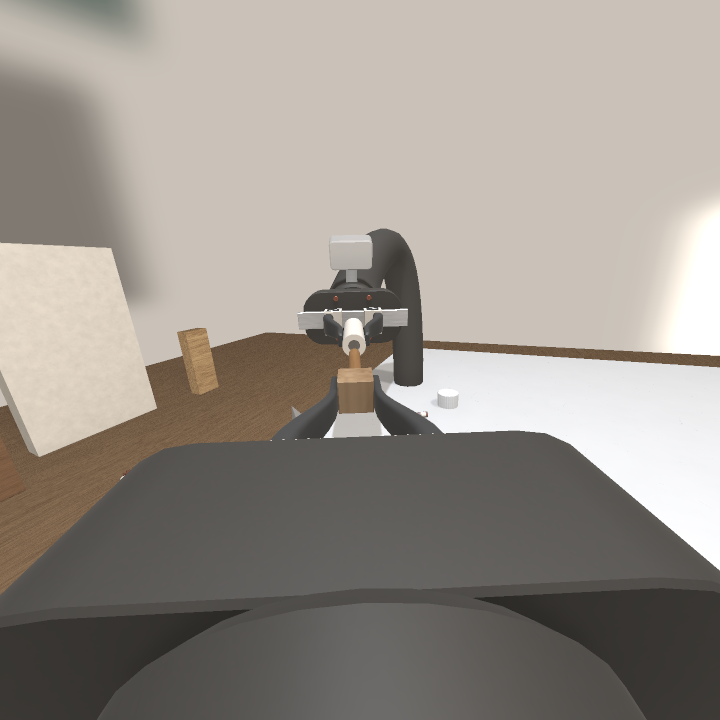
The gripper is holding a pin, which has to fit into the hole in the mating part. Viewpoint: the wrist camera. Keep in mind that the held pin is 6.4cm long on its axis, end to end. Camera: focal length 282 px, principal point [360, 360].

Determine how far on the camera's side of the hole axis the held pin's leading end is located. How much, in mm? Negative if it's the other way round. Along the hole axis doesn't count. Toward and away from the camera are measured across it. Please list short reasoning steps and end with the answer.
Leading end at [354, 353], hole at [354, 345]
Gap along the axis ≈ 18.4 mm
Pushed straight in, it lands at [354, 345]
Its miss has a component of 0.0 px away from the camera
Scale that way ≈ 1.31 px/mm
Offset = 0.0 / 1.31 = 0.0 mm
=> 0.0
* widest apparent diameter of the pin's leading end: 11 px
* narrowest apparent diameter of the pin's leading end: 10 px
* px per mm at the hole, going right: 1.4
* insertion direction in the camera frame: [-0.03, -0.34, 0.94]
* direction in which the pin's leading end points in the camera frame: [-0.03, -0.34, 0.94]
